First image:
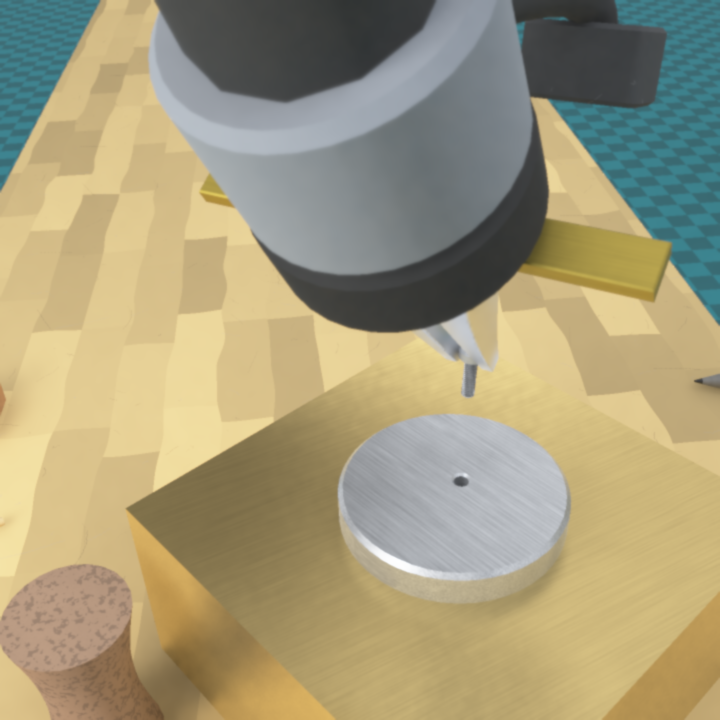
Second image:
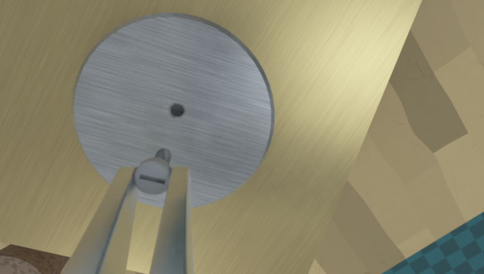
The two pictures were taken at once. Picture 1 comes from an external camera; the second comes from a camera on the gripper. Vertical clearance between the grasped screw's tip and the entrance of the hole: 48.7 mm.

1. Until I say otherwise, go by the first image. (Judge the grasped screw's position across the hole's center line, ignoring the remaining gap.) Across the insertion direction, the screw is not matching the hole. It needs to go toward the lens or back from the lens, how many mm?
Back from the lens, 5 mm.
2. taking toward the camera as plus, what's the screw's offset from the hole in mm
+5 mm
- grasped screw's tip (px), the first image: [467, 394]
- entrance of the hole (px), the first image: [461, 479]
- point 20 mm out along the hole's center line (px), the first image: [463, 442]
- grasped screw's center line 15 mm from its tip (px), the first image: [471, 361]
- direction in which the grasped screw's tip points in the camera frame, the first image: [-0.02, 0.81, 0.59]
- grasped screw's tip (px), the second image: [164, 155]
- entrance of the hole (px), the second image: [176, 110]
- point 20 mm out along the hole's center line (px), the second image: [169, 120]
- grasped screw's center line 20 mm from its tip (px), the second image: [152, 178]
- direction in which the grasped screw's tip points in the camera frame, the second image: [-0.08, -0.25, 0.97]
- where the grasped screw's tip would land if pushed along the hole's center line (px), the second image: [183, 120]
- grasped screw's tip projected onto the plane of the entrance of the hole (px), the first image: [462, 489]
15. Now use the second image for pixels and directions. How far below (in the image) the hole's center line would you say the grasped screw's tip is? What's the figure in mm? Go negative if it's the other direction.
5
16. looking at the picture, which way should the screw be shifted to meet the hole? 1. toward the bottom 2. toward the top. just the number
2
